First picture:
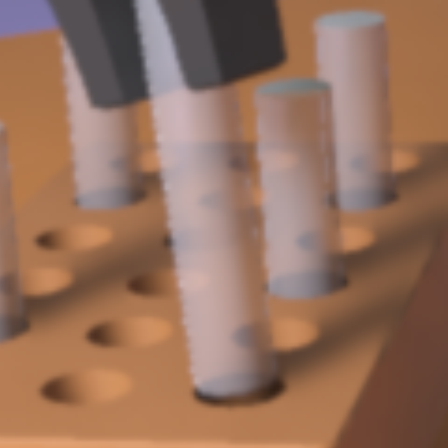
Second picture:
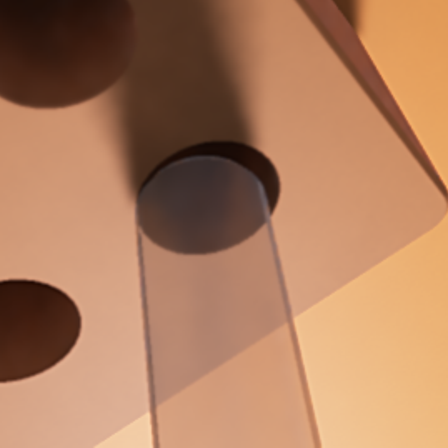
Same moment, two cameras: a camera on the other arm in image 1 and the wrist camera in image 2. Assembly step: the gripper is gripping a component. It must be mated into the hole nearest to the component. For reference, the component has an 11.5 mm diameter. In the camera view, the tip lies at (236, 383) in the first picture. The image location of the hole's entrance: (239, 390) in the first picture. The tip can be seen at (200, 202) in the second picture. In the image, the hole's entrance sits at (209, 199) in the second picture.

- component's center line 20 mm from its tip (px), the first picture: (216, 243)
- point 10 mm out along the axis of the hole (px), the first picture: (234, 321)
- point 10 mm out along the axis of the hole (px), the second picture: (234, 279)
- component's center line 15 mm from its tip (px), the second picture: (219, 331)
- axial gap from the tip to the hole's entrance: 0.7 mm
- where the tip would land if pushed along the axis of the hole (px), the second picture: (198, 197)
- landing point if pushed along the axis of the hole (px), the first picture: (237, 387)
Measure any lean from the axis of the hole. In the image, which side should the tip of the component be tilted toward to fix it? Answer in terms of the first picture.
Left
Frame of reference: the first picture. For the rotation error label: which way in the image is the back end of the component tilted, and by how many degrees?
Left, 4°
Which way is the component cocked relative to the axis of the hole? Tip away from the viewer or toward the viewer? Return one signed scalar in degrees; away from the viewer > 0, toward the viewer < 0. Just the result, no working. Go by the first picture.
-4
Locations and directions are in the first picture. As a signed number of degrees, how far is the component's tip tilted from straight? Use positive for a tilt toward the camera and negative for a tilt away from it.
+4°
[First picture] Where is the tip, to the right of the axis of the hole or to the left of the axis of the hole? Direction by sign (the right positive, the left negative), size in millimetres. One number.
-0.3
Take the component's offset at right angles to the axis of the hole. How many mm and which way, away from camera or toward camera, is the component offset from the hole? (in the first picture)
1.0 mm away from the camera.
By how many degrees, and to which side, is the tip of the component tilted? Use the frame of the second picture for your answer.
6° to the right
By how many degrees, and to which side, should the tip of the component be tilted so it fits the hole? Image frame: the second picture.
6° to the left
